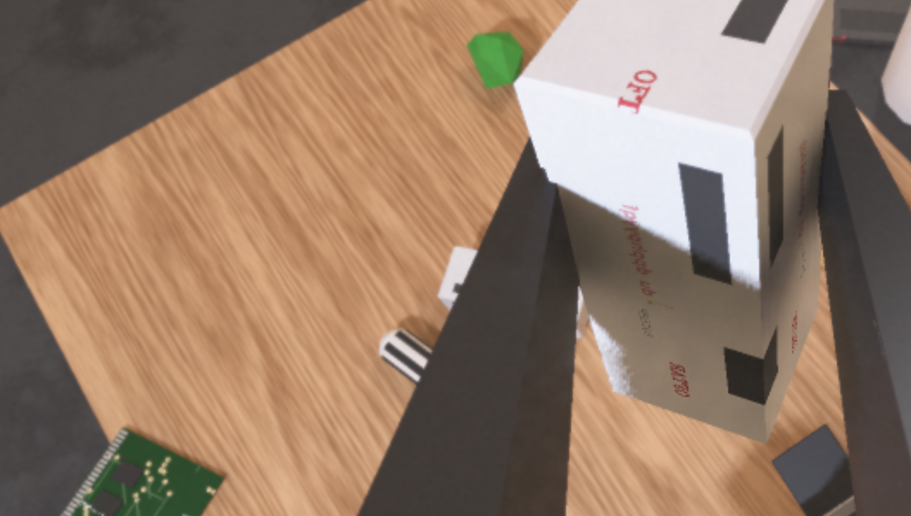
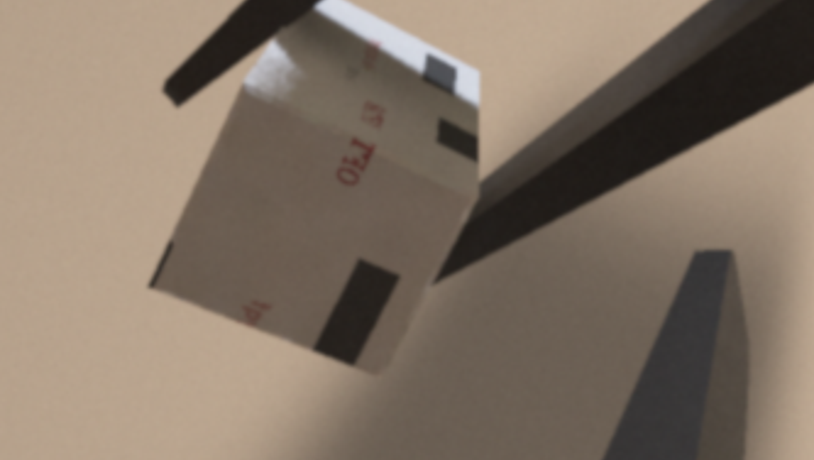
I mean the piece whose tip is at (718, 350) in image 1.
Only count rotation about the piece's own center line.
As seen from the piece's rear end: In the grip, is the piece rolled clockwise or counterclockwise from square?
Clockwise
